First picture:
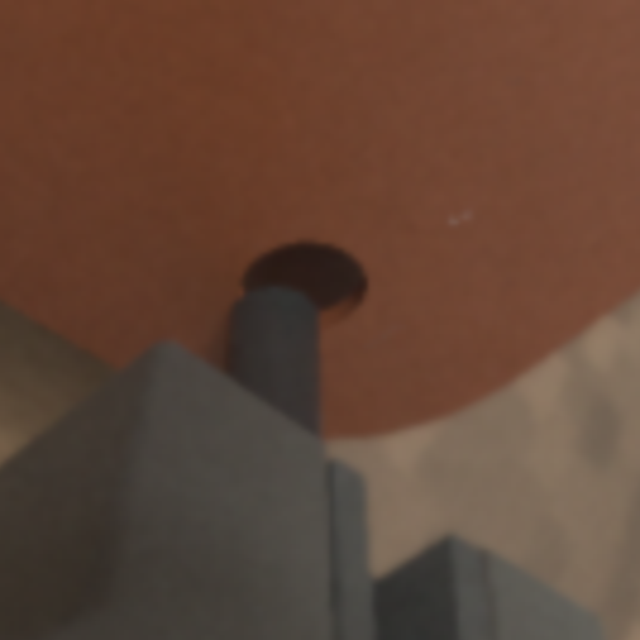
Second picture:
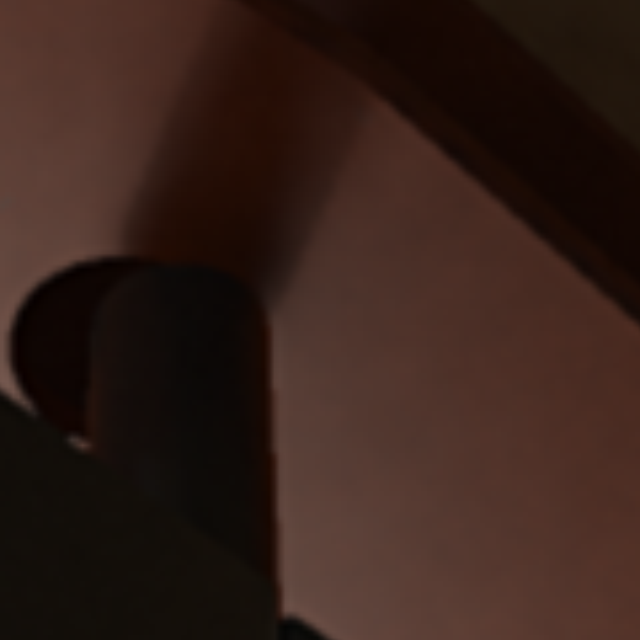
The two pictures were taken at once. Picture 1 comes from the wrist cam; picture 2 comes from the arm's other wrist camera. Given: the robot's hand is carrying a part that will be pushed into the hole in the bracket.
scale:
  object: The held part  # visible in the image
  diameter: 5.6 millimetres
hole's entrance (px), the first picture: (303, 288)
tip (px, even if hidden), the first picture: (273, 315)
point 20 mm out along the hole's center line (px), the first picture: (332, 566)
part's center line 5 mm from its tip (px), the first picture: (272, 372)
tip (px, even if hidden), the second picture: (181, 318)
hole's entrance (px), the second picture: (126, 355)
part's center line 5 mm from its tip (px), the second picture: (181, 431)
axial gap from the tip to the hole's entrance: 0 mm
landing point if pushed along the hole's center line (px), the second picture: (182, 311)
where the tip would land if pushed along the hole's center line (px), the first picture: (273, 311)
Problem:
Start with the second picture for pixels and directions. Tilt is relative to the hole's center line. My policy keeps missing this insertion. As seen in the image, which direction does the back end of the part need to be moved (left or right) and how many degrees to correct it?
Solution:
Left, 4 degrees
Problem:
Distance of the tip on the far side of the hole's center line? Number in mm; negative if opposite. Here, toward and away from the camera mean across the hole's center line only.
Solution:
-2
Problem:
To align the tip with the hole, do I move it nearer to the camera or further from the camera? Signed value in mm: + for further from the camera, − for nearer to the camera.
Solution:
2
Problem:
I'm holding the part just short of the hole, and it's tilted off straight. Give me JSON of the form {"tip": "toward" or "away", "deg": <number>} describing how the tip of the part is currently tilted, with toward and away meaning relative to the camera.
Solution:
{"tip": "toward", "deg": 4}
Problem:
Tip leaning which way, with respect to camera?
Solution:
Toward the camera.
